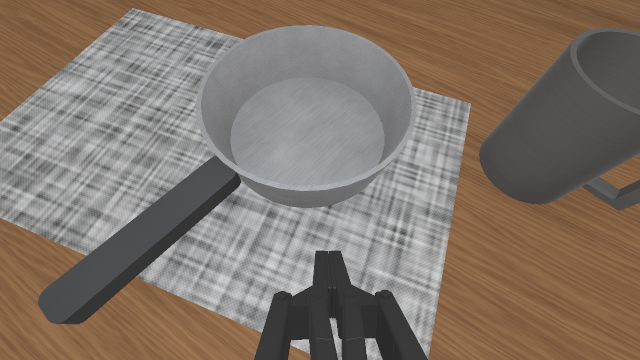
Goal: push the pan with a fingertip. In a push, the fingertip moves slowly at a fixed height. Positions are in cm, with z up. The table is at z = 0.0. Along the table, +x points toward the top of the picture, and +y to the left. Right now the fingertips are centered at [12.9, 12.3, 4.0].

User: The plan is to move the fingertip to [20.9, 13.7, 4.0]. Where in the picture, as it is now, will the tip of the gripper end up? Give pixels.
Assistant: [307, 148]

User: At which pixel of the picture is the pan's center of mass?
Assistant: [302, 127]

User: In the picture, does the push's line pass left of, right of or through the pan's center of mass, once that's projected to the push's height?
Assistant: Through it

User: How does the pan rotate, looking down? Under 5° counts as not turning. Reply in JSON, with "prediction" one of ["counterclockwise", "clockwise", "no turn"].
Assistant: {"prediction": "no turn"}

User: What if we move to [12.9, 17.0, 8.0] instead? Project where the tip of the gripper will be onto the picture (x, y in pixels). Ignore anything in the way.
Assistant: [227, 243]

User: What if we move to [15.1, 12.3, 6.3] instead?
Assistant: [329, 213]

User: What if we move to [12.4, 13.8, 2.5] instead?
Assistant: [301, 277]

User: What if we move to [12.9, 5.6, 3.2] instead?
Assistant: [438, 267]

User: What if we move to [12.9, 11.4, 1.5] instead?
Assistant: [339, 272]

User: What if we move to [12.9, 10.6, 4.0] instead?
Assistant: [358, 264]
